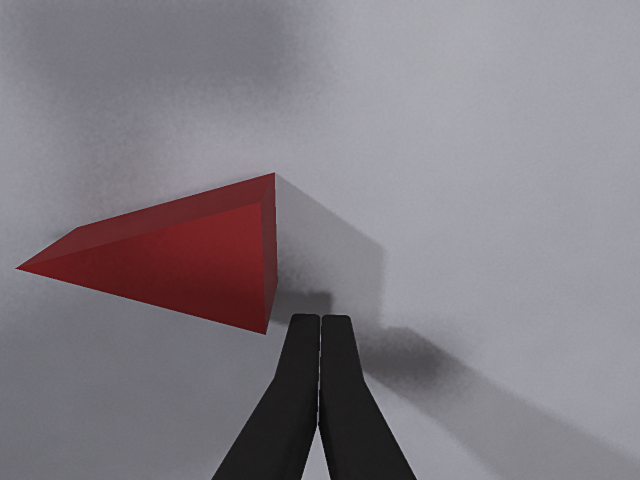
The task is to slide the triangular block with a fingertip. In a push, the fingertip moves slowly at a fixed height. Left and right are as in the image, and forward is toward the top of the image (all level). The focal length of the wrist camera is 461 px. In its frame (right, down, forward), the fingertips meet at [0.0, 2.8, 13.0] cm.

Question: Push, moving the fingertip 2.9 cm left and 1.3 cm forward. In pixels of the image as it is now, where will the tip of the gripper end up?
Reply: [214, 297]

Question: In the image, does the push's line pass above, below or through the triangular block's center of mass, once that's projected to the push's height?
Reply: Below it

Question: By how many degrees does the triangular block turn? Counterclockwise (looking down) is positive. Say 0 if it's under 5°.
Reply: -26

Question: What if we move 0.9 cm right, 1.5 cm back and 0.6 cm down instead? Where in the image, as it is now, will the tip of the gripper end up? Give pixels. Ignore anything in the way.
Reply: [351, 370]

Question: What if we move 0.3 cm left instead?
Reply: [310, 339]

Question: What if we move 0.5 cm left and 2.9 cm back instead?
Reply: [303, 420]
